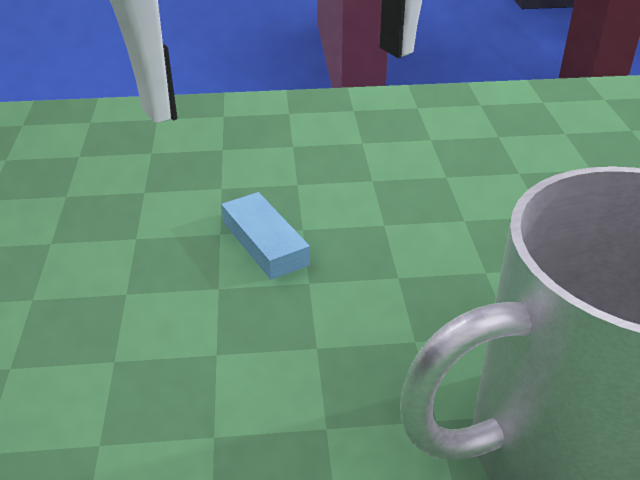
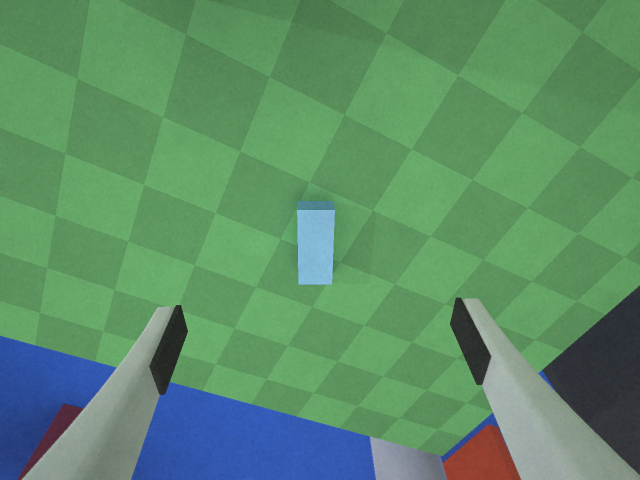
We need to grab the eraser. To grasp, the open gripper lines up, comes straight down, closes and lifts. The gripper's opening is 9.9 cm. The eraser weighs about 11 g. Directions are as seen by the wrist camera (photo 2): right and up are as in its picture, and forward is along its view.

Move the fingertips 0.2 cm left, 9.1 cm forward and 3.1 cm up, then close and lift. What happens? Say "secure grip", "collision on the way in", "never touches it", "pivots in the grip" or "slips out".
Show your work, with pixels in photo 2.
Open fingertips: [234, 235] and [397, 231]
Their height above the table: 0.6 cm
Way in: clear.
The fingers overlap it by 0.6 cm from their tips.
Width at the pads: 2.1 cm
Once gripped, the pads press on it head-on.
Weight: about 11 g
Center of mass: [315, 244], 0.8 cm horizontally from the middle of where it's gripped
The pads can hold that.
Answer: secure grip

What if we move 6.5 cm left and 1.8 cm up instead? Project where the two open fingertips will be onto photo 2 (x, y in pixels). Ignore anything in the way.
[8, 270] and [277, 263]

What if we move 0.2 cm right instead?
[191, 317] and [458, 310]

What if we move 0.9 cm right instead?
[208, 317] and [475, 310]

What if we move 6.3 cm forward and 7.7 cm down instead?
[226, 439] and [412, 433]
